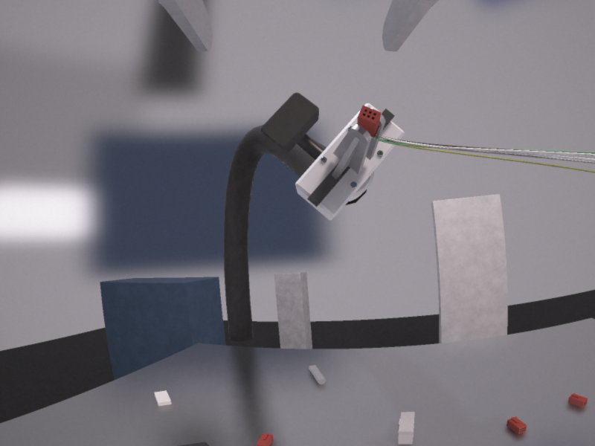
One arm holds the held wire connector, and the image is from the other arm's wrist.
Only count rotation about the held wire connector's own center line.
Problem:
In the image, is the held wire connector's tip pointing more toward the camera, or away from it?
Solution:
toward
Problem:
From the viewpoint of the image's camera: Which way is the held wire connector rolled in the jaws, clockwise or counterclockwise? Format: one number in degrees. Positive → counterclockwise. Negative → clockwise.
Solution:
15
